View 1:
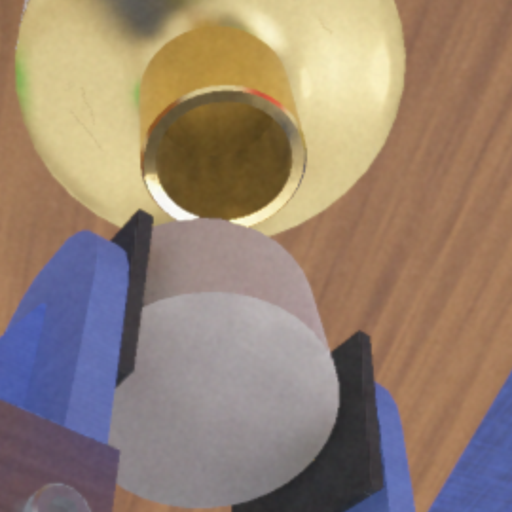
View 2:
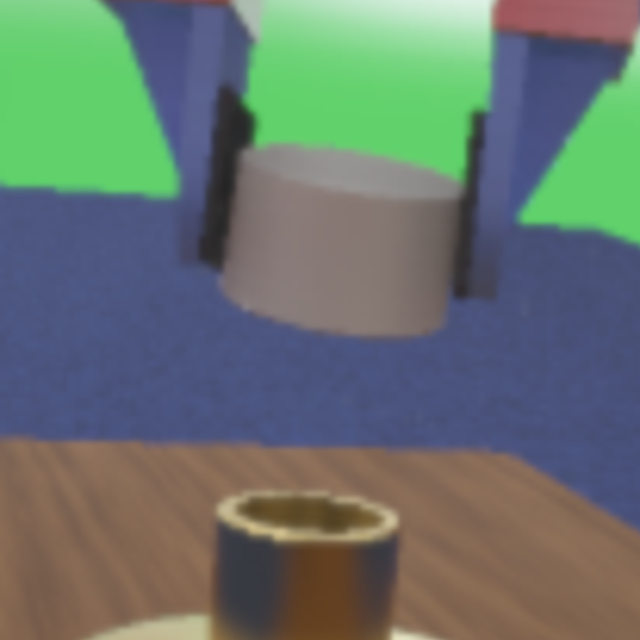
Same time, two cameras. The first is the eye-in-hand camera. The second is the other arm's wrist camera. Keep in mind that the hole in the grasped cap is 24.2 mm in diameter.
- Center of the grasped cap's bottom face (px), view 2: (332, 303)
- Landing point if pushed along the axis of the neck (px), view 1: (189, 208)
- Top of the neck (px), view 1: (224, 164)
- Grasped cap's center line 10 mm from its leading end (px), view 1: (203, 371)
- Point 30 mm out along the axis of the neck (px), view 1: (244, 307)
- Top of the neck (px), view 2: (309, 513)

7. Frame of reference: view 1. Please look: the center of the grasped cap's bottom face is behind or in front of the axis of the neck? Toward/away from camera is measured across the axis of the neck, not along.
Behind
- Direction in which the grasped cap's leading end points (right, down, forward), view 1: [-0.10, -0.52, 0.85]
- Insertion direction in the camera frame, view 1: [-0.09, -0.64, 0.76]
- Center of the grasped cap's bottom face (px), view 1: (198, 322)
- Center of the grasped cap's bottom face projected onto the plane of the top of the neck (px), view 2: (316, 498)
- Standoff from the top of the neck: 24 mm

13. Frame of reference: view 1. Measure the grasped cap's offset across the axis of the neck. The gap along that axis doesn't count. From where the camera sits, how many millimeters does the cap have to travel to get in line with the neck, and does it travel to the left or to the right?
5 mm, to the right

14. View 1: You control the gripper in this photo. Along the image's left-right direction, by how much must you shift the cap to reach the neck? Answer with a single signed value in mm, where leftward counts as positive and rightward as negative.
-5 mm

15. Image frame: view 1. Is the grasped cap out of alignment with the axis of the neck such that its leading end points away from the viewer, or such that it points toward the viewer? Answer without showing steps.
Away
